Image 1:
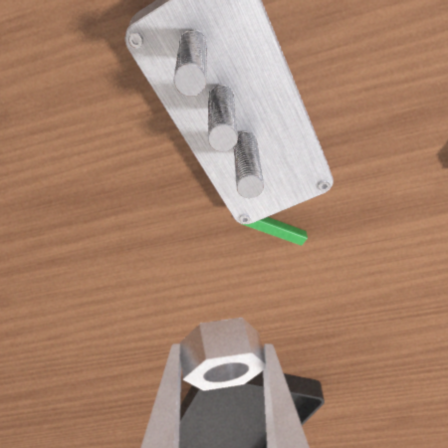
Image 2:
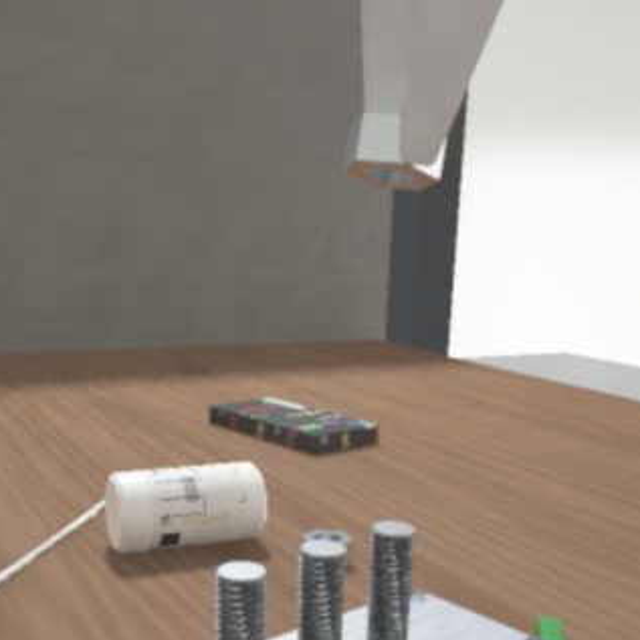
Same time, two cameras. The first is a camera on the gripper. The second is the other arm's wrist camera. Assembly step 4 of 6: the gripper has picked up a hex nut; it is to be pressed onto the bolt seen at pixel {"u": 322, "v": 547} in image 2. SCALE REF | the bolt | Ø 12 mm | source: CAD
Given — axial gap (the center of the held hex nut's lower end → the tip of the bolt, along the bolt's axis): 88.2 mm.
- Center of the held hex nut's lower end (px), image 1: x=218, y=337
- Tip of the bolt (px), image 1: x=222, y=138
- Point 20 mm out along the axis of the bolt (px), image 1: x=223, y=165
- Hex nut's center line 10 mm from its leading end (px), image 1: x=226, y=372
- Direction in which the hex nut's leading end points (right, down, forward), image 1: [-0.18, -0.80, 0.57]
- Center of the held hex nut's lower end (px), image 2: x=390, y=176
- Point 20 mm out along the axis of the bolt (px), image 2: x=325, y=470
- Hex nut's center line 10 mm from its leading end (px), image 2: x=397, y=131
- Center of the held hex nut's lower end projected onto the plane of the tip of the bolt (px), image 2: x=370, y=548
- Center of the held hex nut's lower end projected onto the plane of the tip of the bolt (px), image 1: x=215, y=165
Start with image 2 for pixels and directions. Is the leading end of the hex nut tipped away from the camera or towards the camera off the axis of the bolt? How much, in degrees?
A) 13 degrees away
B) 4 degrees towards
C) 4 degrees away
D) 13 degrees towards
D
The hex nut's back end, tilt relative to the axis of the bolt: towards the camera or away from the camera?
Away
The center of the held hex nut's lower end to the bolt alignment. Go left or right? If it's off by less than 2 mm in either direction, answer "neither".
Left
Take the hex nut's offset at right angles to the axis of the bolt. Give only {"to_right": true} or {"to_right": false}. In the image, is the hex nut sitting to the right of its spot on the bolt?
{"to_right": true}
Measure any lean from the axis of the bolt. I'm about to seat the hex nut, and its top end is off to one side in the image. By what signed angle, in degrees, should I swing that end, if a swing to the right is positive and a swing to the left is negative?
-7°
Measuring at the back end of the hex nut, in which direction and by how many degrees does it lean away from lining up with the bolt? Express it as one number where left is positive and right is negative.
-7°
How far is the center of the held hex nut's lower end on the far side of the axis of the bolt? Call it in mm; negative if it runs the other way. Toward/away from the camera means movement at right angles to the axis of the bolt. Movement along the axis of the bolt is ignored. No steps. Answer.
1
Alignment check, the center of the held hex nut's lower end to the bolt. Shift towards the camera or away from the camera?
Towards
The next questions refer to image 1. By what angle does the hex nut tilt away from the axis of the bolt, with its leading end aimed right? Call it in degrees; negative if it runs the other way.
-10
